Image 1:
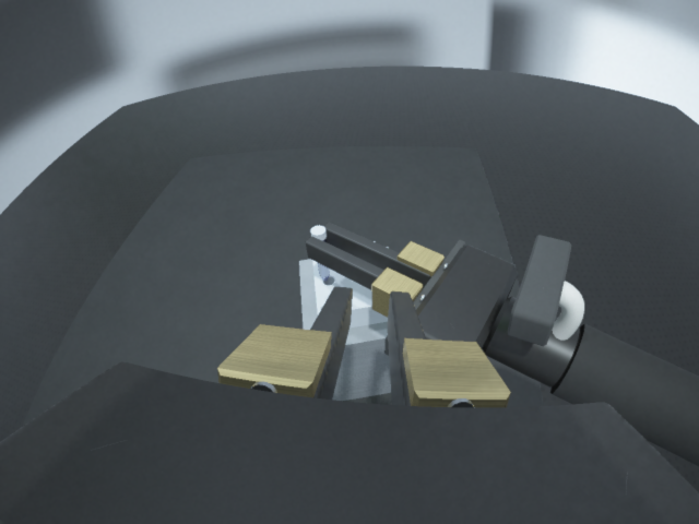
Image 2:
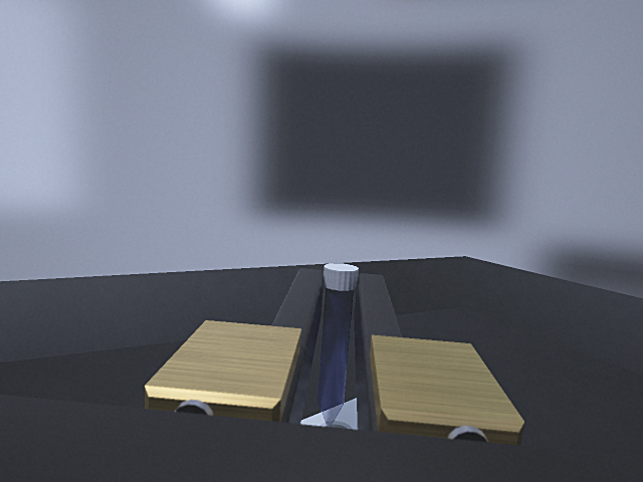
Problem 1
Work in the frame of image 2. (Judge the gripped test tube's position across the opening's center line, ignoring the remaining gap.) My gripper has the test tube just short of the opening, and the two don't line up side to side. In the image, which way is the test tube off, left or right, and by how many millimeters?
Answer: Left, 2.5 mm

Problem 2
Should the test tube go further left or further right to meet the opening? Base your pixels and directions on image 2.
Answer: right

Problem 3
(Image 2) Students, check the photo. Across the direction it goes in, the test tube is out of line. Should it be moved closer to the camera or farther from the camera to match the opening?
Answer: Closer

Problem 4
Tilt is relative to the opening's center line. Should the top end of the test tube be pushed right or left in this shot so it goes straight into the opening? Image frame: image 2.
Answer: Left.

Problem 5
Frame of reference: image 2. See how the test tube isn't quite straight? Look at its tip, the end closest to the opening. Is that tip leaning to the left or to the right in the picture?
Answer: Left
